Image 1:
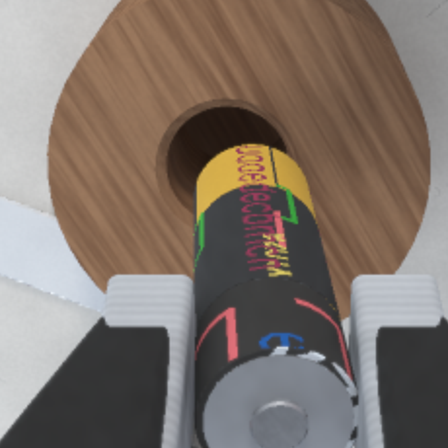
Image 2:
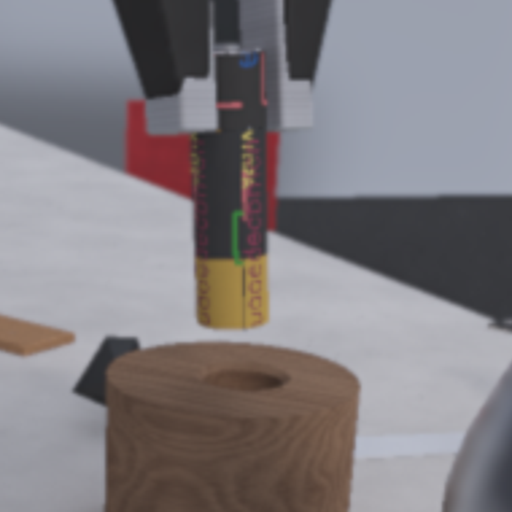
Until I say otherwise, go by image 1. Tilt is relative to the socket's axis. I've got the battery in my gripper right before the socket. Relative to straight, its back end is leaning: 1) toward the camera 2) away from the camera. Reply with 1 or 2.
2

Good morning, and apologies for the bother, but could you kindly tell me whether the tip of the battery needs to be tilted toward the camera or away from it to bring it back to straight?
Away

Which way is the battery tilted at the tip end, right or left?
Left

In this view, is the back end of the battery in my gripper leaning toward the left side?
No

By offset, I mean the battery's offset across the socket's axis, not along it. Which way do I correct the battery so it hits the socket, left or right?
left

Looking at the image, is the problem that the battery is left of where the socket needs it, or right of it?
It's right of it.

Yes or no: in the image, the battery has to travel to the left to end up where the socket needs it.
Yes
